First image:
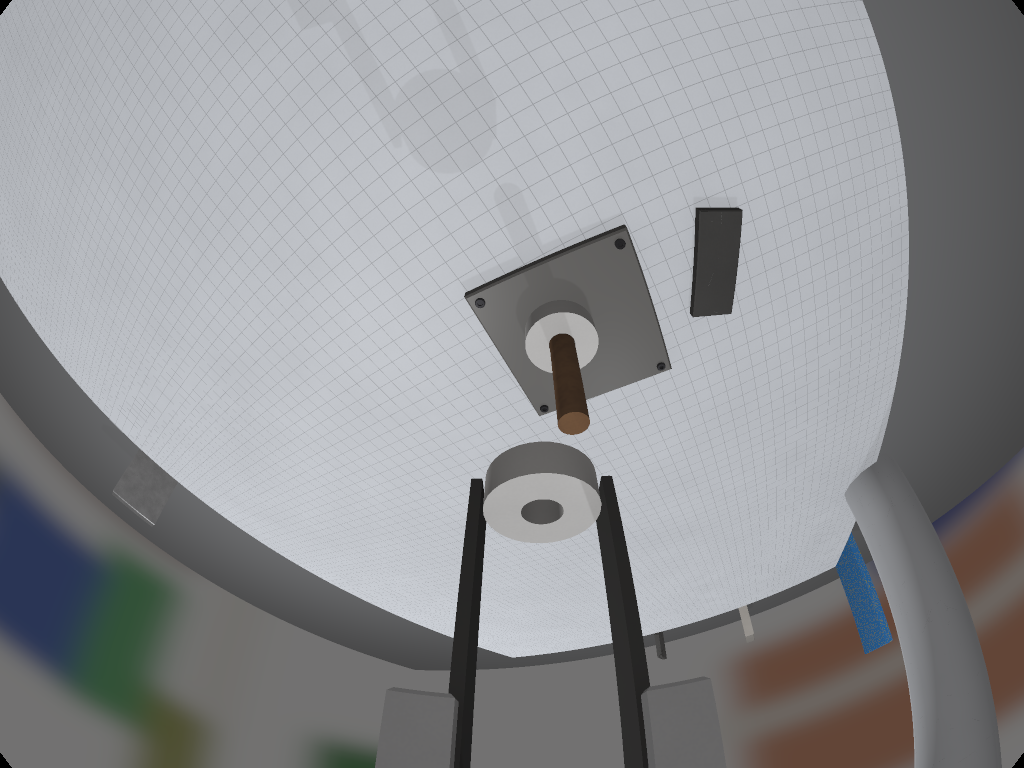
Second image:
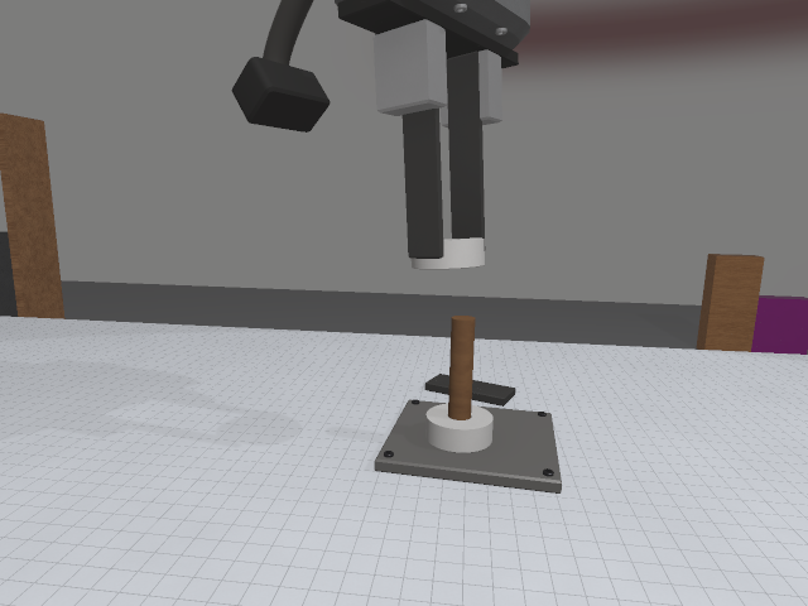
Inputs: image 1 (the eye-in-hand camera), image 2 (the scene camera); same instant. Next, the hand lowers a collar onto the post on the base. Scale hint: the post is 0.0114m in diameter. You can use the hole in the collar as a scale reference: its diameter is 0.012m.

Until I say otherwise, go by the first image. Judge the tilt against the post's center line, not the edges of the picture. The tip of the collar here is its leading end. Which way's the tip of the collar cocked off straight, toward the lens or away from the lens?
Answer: Away
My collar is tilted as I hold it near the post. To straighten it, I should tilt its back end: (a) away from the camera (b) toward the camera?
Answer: a
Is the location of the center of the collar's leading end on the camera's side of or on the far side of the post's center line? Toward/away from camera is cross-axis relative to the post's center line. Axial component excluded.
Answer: camera's side
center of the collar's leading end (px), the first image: (540, 480)
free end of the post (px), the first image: (573, 423)
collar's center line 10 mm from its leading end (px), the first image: (542, 507)
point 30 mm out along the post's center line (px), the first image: (583, 494)
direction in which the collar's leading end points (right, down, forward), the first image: [0.02, -0.57, 0.82]
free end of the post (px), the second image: (463, 317)
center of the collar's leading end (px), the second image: (447, 266)
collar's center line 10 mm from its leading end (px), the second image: (447, 244)
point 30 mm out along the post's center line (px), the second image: (465, 255)
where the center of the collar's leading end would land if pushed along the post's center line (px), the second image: (446, 321)
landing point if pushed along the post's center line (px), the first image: (538, 420)
